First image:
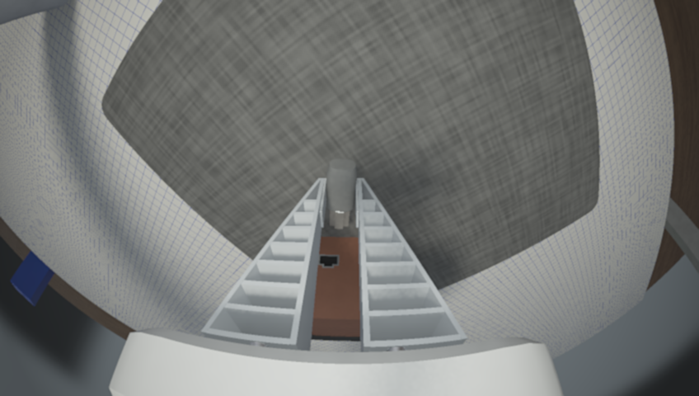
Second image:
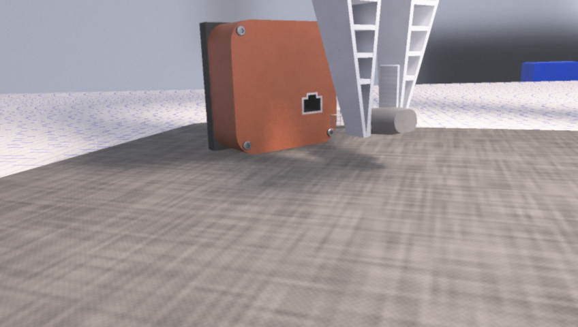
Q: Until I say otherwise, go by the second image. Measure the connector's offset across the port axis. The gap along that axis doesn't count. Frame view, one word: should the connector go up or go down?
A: up

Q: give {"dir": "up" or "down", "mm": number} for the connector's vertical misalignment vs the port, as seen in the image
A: {"dir": "down", "mm": 6.4}

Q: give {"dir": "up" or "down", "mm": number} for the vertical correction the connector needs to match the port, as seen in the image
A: {"dir": "up", "mm": 6.4}

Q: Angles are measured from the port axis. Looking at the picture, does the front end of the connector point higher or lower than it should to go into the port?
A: lower

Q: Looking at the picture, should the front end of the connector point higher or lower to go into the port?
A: higher

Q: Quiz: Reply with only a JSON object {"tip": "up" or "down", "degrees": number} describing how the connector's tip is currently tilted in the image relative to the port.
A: {"tip": "down", "degrees": 5}

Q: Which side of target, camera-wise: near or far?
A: Near.

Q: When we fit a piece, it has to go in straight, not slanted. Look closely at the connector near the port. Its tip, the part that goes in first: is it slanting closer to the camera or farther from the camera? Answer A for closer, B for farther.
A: B

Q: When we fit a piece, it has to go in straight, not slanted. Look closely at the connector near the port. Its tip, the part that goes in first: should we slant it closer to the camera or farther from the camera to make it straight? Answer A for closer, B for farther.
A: A

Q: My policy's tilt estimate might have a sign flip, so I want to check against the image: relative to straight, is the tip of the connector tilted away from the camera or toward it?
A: The tip is tilted away from the camera.
